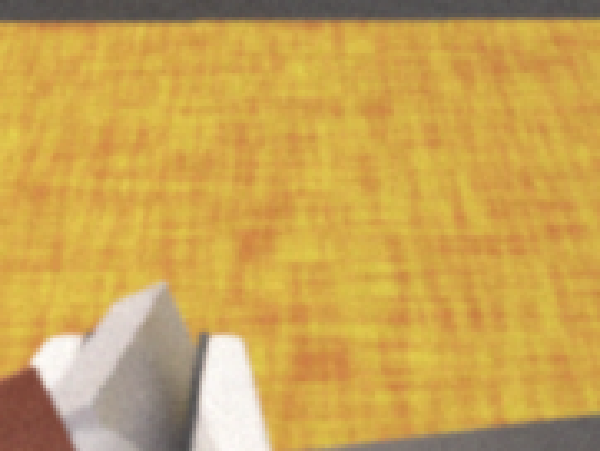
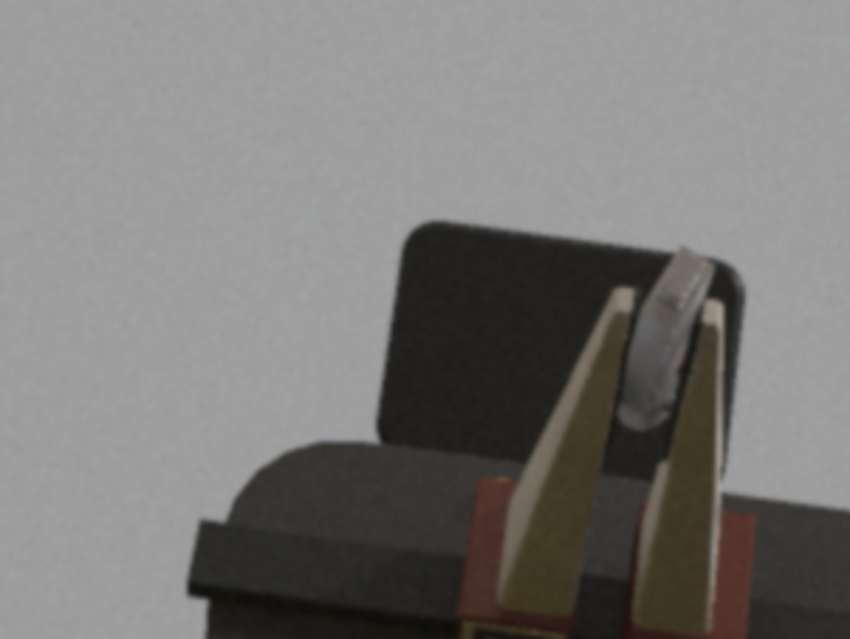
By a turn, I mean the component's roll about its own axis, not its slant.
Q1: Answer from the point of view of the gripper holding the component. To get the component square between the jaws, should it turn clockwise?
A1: yes
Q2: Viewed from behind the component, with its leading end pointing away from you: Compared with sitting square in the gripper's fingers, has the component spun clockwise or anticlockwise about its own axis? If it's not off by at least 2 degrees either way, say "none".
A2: anticlockwise
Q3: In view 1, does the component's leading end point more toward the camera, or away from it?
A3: away
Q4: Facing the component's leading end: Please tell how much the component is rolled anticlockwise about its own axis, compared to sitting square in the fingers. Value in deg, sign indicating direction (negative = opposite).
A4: -24
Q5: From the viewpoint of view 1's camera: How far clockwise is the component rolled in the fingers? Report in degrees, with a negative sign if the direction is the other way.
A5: -24
